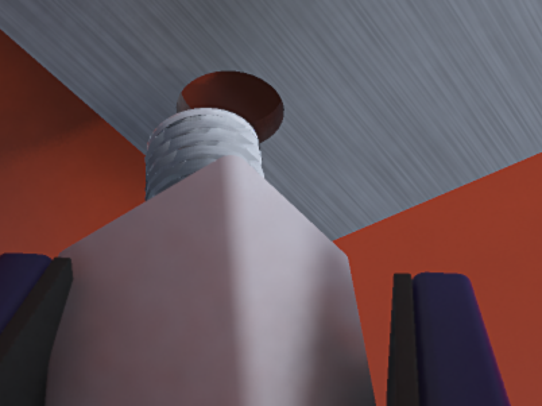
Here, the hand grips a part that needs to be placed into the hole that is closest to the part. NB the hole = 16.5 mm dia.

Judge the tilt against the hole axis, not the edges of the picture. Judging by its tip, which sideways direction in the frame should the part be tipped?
Right
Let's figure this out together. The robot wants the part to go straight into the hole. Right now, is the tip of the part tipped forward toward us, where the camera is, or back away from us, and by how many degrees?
Back away from us, 3 degrees.
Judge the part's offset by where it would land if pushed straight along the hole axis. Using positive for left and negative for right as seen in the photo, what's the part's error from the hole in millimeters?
+3.4 mm
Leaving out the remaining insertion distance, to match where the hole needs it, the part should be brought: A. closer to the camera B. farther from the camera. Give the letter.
B
